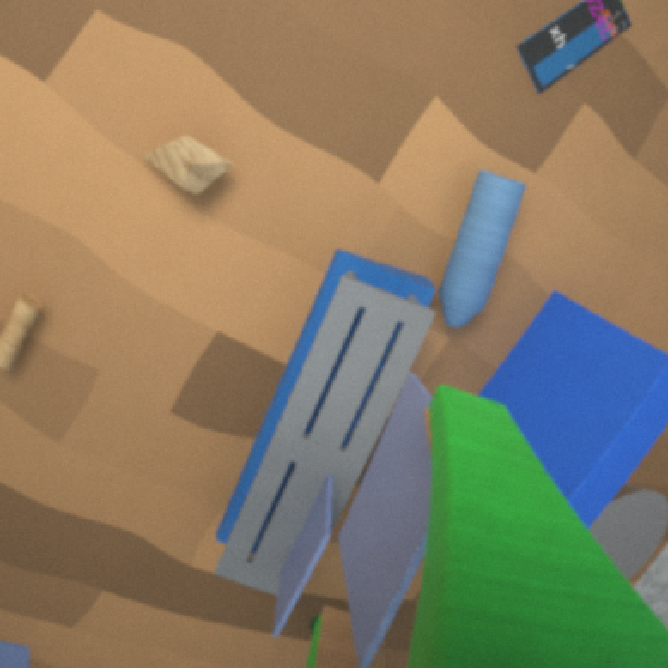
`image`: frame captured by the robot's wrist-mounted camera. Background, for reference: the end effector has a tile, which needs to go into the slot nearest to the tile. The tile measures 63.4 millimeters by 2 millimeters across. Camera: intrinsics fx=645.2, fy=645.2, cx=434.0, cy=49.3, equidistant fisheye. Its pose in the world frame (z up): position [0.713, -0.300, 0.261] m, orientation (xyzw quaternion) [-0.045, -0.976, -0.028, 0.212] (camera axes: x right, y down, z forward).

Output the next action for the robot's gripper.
Tilt the tile's back end 5° left and 9° away from the camera, pivoting on its leading end. Then slide it straight in.

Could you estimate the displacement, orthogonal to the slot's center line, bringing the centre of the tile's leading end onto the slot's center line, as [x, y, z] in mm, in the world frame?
[-0.2, 0.1, 0.1]

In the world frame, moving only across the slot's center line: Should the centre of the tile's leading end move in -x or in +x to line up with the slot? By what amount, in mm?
0.2 mm -x

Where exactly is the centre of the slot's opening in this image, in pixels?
(370, 389)

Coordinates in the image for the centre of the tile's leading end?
(375, 458)

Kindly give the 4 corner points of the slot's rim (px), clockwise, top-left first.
(397, 320), (404, 323), (345, 452), (338, 449)

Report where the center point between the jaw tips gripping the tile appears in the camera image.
(402, 528)

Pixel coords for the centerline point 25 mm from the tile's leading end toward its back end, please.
(385, 487)

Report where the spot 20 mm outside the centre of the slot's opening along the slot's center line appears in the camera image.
(372, 410)

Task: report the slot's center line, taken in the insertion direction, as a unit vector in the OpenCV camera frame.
[-0.12, 0.10, 0.99]

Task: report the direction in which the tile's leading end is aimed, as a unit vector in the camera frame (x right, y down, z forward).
[-0.19, 0.26, 0.95]

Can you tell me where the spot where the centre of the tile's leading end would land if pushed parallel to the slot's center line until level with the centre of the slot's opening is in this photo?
(370, 389)

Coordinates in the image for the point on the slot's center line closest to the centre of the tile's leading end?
(376, 458)

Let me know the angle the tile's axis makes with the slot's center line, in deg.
10
